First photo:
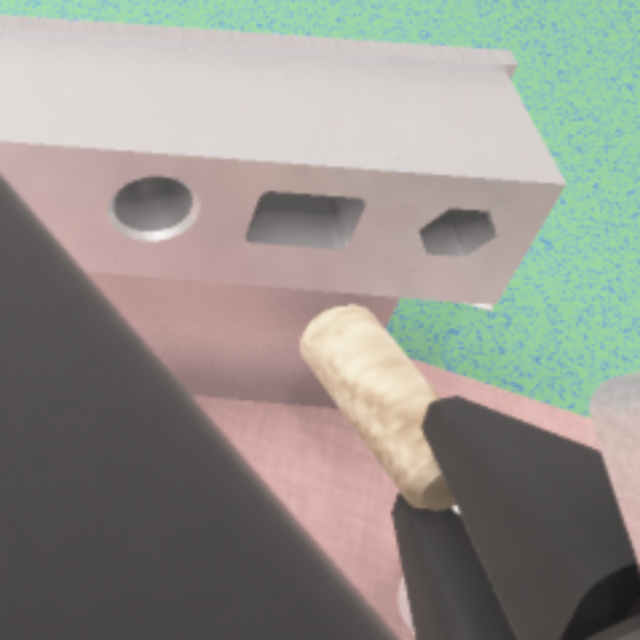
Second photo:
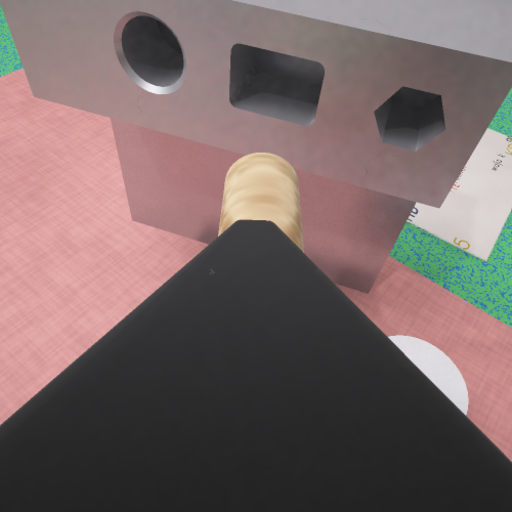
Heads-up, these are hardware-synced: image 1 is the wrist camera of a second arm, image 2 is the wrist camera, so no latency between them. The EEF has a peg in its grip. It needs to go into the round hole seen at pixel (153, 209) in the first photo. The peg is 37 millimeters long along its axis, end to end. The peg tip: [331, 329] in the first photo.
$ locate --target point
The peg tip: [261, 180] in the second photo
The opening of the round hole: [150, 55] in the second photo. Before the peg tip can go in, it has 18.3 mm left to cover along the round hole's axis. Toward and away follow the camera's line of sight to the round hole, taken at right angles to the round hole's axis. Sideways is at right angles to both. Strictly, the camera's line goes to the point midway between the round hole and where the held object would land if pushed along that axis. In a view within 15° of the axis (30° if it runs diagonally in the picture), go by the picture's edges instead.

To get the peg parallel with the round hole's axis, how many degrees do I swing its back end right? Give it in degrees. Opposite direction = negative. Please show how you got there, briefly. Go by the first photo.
Tip at [331, 329]
30 mm back along its center line: [426, 452]
If it were straight, that would be at [372, 465]
The difference has a component of 57.3 px right
At about 6.35 px/mm, that's 57.3 / 6.35 = 9.0 mm
Its back end leans asin(9.0 / 30) = 17° that way, so its tip points left
Answer: -17

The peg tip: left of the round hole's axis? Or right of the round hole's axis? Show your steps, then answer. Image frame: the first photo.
Tip at [331, 329], round hole at [153, 209]
Gap along the axis ≈ 18.3 mm
Pushed straight in, it lands at [311, 258]
Its miss has a component of 142.2 px right
Scale that way ≈ 5.29 px/mm
Offset = 142.2 / 5.29 = 26.9 mm
Answer: Right

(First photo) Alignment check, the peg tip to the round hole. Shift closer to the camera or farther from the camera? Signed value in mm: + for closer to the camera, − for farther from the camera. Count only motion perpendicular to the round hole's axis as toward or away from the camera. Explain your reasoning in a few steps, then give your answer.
The first photo: tip at [331, 329], round hole at [153, 209]
The second photo: tip at [261, 180], round hole at [150, 55]
Let g be the gap along the axis, d the offset away from the first photo's camera, and s the offset to the right in the first photo
s ≈ 26.9 mm
In the first photo it looks 27.0 mm out along the axis: 0.71 g + 0.7 d - 0.05 s = 27.0
In the second photo it looks 30.4 mm across the axis (down is positive): 0.93 d + 0.37 s = 30.4
Solving: g = 18.2 mm, d = 22.0 mm
Answer: +22.0

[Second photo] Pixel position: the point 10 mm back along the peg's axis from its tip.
[260, 210]

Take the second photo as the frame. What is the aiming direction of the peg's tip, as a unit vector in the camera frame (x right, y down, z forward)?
[0.03, -0.73, 0.68]

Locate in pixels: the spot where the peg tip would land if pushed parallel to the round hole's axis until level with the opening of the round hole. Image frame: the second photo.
[285, 132]
